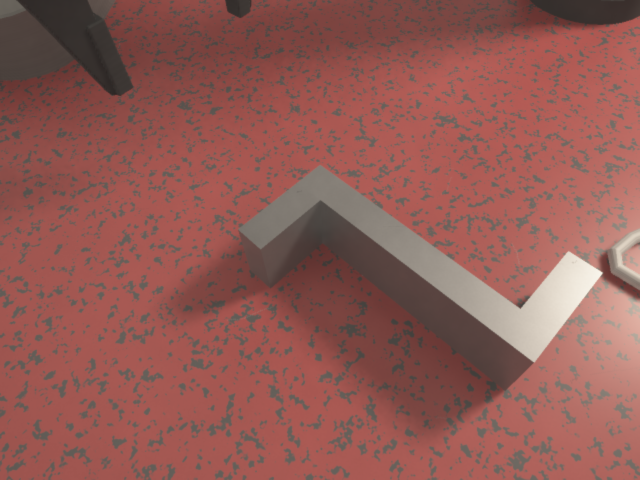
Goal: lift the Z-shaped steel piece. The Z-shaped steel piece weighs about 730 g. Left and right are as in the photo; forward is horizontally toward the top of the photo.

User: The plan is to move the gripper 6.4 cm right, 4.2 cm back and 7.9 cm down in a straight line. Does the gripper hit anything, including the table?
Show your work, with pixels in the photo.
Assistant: Path of the gripper's tip: [183, 47] to [338, 235]
Height above the table: 7.8 cm to -0.1 cm
After 7.7 cm, a finger hits the Z-shaped steel piece at [248, 222].
Answer: Yes
